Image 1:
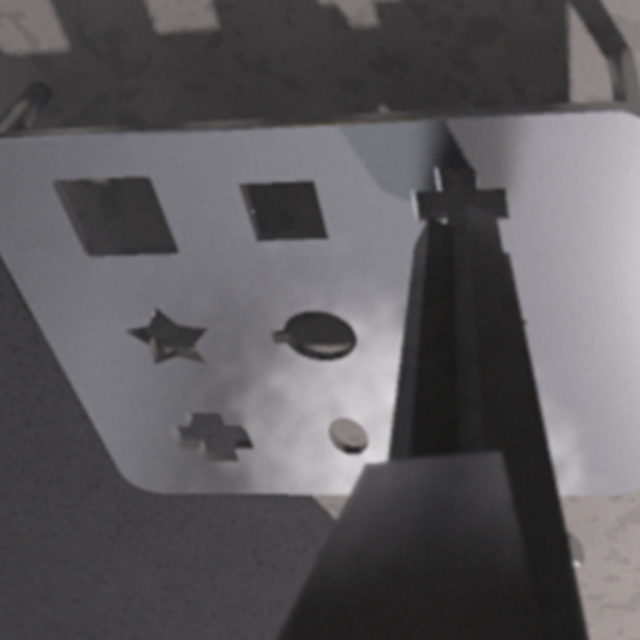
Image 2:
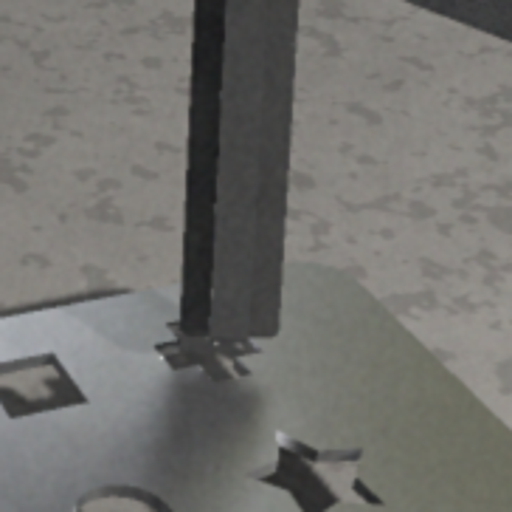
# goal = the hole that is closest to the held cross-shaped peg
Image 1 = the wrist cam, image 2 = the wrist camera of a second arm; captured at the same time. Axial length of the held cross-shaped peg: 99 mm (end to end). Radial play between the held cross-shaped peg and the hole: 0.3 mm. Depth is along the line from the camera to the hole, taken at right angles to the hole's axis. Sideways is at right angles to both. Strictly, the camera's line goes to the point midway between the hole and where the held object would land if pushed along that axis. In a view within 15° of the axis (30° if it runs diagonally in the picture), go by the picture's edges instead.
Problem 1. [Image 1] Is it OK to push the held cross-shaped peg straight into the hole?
Not yet. Swing the held cross-shaped peg's tail end 2° to the left and 25° further from the camera, pivoting on its tip. Twist it 31° anticlockwise, as seen from its tail end. Move the held cross-shaped peg 0.9 mm to the left and 4.4 mm nearer to the camera. Then slide it straight in.
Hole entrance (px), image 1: (460, 205)
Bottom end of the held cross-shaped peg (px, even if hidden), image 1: (461, 247)
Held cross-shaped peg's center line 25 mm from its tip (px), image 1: (464, 302)
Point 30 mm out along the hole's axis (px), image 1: (448, 335)
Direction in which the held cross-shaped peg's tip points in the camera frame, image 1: [0.01, -0.20, 0.98]
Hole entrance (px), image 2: (207, 348)
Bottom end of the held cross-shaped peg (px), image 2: (228, 334)
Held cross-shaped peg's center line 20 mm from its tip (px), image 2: (234, 212)
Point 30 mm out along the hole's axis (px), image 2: (240, 195)
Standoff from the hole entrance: 6.1 mm
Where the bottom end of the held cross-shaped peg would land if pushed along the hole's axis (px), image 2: (221, 364)
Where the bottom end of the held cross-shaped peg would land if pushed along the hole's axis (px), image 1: (463, 224)
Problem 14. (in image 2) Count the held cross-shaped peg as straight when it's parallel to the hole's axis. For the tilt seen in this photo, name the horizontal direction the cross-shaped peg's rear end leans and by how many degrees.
Left, 9°
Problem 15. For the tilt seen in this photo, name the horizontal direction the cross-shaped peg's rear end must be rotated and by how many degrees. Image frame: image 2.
Right, 9°
